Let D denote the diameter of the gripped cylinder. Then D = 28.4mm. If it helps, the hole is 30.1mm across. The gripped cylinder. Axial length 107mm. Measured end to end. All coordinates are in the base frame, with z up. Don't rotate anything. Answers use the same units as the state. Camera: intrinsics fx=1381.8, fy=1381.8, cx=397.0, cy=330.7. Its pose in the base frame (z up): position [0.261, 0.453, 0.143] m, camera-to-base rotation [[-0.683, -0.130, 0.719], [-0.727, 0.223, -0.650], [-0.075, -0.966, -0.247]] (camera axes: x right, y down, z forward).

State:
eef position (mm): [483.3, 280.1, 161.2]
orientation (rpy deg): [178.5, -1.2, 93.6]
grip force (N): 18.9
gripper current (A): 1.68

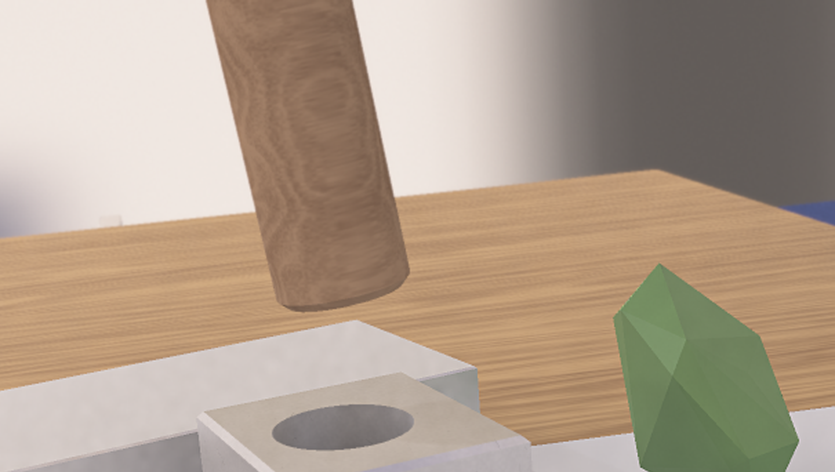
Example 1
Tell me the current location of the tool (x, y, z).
[483.3, 280.1, 161.2]
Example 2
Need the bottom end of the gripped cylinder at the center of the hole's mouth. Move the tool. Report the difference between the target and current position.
[-0.5, 4.2, -27.5]
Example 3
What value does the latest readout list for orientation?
[178.5, -1.2, 93.6]
